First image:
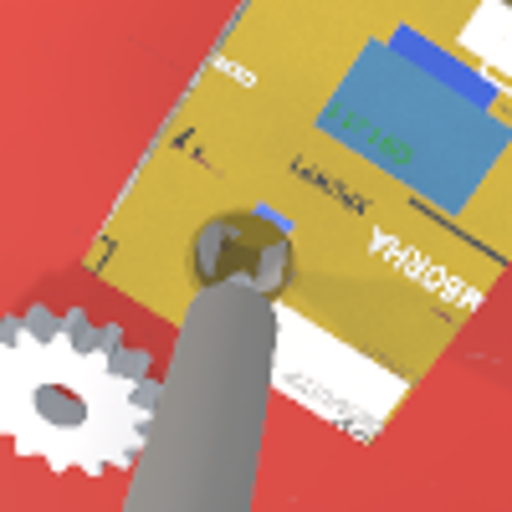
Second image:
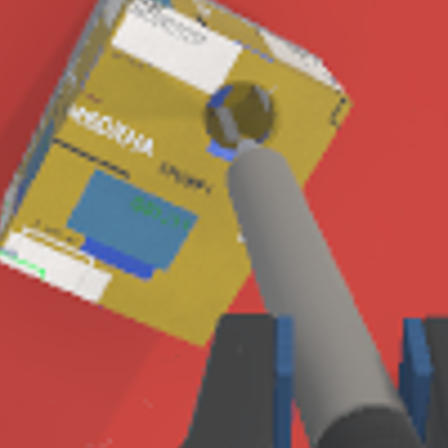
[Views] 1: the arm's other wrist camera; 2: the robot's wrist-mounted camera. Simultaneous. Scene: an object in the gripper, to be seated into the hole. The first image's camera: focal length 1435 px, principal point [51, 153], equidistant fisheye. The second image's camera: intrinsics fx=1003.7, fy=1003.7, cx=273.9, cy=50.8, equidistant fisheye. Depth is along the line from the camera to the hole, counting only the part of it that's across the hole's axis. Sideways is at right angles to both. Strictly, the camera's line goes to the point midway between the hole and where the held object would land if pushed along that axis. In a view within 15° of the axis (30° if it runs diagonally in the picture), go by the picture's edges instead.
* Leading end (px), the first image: [243, 272]
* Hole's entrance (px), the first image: [243, 264]
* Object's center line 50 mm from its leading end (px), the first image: [213, 401]
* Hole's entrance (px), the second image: [239, 119]
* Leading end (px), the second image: [242, 137]
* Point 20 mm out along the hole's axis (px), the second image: [252, 150]
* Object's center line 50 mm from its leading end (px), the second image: [280, 234]
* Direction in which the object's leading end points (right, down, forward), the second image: [-0.17, -0.28, 0.94]
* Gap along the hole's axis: 8.1 mm
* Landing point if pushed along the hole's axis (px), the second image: [237, 125]
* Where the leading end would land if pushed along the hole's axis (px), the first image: [247, 255]

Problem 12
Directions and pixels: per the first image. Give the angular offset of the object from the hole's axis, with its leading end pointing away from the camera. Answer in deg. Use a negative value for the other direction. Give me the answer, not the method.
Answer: 0

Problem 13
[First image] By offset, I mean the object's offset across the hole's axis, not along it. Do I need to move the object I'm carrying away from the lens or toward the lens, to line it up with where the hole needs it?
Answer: I need to move it away from the lens.

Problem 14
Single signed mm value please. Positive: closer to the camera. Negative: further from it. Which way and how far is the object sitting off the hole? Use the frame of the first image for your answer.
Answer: 1.6
